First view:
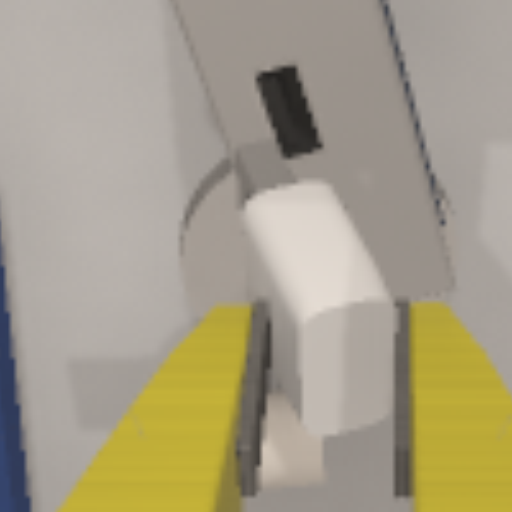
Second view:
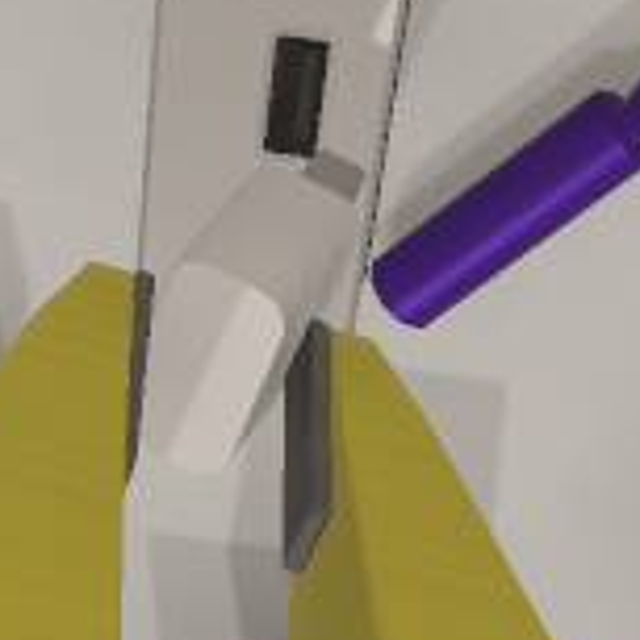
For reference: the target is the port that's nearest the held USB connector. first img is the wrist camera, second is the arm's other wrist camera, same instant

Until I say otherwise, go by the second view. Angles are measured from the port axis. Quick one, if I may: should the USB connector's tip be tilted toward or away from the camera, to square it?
Toward
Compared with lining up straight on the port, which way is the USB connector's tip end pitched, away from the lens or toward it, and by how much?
Away from the lens, 6°
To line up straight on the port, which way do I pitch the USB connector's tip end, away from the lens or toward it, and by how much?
Toward the lens, 6°
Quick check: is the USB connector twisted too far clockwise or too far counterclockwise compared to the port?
clockwise
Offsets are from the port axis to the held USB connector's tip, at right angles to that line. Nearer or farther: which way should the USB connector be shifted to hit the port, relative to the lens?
Nearer
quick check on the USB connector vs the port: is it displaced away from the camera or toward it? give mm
away from the camera, 1.9 mm
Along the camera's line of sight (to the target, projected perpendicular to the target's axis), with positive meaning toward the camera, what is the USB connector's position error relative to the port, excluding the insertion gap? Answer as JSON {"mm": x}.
{"mm": -1.9}
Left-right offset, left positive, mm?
-4.4 mm
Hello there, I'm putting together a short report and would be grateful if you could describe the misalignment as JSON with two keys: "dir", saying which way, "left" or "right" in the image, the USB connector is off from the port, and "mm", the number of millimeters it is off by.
{"dir": "right", "mm": 4.4}
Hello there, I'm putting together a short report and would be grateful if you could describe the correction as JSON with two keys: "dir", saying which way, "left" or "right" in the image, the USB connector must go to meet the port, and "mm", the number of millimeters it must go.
{"dir": "left", "mm": 4.4}
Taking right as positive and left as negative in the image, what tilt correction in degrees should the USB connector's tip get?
-13°
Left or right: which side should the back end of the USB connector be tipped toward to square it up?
Right
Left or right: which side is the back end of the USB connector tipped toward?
Left
